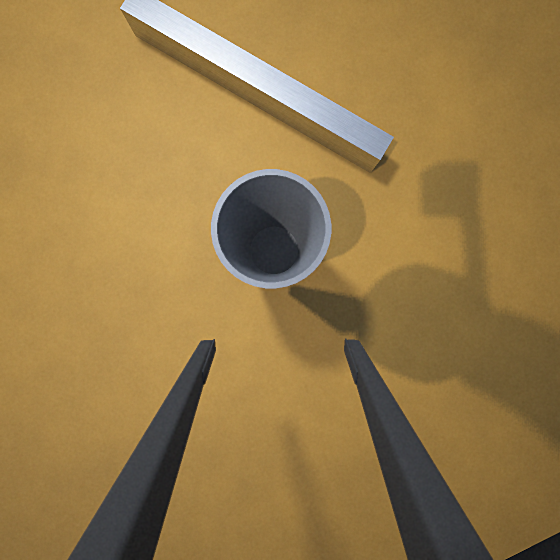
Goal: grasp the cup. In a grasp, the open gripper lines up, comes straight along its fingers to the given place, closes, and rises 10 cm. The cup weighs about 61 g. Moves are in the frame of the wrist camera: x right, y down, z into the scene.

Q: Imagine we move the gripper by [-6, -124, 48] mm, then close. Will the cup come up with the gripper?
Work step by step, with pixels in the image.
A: Open fingertips: [221, 151] and [320, 151]
Their height above the table: 67 mm
Way in: clear.
Between the pads: nothing. They close 6 mm to the side of it.
Answer: No

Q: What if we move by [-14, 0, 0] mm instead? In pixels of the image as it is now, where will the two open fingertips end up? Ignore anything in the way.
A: [190, 345] and [318, 345]

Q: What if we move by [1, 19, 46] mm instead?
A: [231, 357] and [331, 357]

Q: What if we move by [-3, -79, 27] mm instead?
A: [219, 209] and [330, 209]

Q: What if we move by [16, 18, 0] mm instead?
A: [246, 377] and [374, 377]
